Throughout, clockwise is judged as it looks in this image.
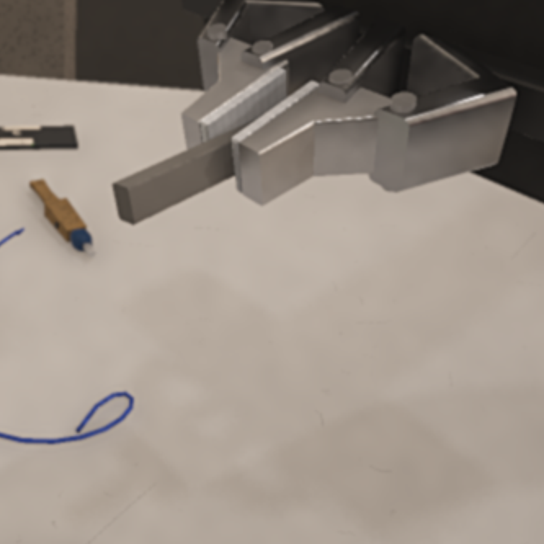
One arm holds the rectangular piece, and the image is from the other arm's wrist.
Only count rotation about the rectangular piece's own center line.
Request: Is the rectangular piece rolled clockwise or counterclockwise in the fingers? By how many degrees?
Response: counterclockwise, 14°
